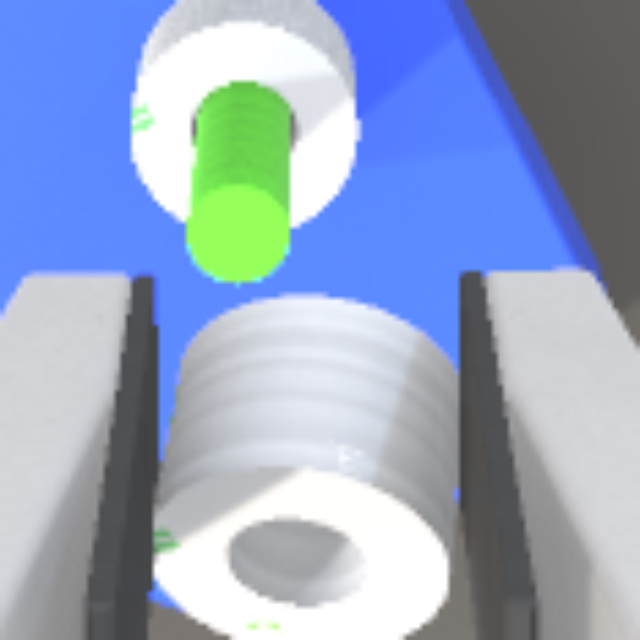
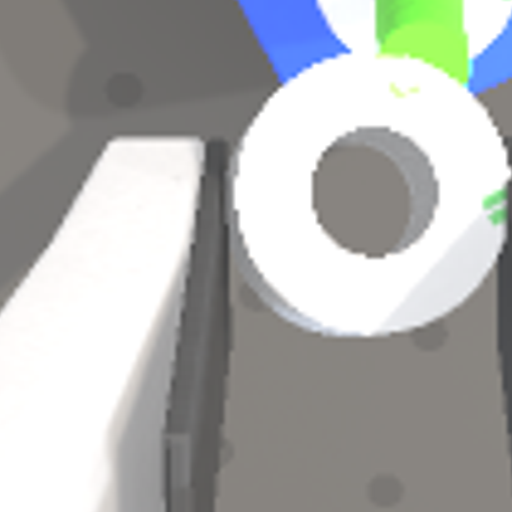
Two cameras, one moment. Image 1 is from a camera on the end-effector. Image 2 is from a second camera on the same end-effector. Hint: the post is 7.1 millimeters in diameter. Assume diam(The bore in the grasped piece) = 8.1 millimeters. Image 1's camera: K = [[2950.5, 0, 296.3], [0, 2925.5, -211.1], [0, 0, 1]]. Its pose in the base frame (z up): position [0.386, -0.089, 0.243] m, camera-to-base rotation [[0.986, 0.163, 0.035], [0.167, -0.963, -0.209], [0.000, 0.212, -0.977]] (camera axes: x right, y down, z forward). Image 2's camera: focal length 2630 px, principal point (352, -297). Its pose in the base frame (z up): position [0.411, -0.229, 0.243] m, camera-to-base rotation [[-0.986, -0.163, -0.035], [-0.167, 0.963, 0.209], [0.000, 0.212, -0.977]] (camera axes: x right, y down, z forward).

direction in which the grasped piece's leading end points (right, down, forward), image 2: [-0.12, 0.25, 0.96]
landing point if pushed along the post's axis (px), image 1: (319, 231)
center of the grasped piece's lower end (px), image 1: (322, 388)

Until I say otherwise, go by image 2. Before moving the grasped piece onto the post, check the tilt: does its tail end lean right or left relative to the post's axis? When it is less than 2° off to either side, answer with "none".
right

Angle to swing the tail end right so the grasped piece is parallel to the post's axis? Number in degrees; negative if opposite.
-8
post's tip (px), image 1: (238, 234)
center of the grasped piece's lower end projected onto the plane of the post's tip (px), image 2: (351, 68)
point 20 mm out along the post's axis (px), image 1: (231, 350)
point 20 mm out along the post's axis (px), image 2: (431, 166)
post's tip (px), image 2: (423, 66)

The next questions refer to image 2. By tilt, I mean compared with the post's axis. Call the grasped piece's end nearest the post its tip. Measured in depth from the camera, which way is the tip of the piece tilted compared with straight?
Away from the camera
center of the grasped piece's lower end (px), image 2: (351, 204)
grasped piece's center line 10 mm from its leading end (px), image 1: (303, 524)
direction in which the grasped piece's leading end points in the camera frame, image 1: [0.12, -0.62, 0.77]
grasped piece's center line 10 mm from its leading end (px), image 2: (369, 194)
